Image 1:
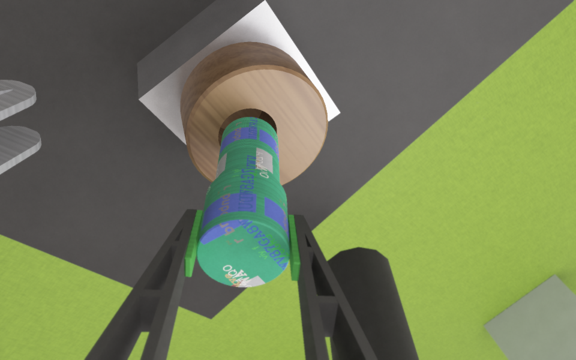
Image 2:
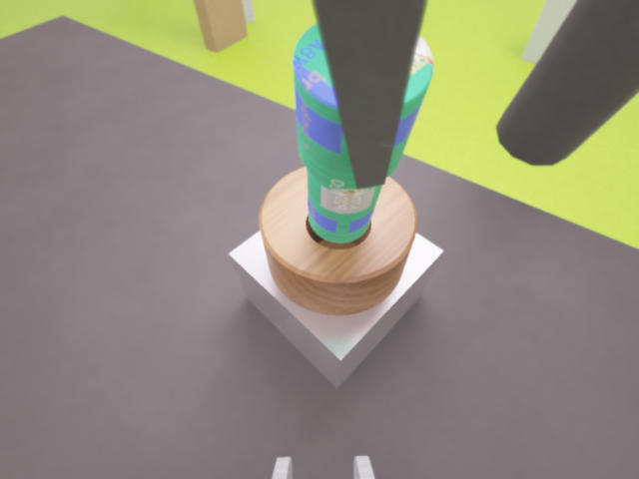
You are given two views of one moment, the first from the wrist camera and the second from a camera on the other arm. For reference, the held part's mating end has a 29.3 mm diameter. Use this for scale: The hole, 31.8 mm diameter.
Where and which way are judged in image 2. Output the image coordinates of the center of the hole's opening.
[338, 222]
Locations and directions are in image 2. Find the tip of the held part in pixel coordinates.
[339, 215]
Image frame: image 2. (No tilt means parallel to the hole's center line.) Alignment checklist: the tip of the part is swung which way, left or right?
left
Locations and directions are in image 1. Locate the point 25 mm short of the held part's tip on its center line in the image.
[248, 166]
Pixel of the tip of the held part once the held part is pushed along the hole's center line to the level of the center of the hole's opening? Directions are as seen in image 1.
[248, 135]
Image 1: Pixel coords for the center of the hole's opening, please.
[248, 135]
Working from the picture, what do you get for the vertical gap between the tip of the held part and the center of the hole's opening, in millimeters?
4.9
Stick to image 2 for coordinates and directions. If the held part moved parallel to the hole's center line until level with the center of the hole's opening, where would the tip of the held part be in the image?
[338, 222]
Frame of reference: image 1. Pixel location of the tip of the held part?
[250, 140]
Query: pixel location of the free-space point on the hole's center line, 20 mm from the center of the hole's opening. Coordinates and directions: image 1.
[256, 155]
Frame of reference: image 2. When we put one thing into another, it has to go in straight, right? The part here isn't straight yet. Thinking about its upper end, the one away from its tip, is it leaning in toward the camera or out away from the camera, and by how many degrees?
In toward the camera, 13 degrees.
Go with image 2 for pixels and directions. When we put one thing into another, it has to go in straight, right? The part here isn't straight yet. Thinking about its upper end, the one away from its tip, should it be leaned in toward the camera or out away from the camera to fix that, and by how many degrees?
Out away from the camera, 13 degrees.
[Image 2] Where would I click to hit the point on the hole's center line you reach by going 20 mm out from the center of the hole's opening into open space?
[340, 193]
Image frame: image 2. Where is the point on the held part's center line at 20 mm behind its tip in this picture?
[342, 194]
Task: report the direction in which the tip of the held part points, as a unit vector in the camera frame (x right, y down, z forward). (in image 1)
[-0.04, -0.58, 0.82]
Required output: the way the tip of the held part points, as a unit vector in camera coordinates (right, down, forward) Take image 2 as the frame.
[-0.02, 0.39, 0.92]
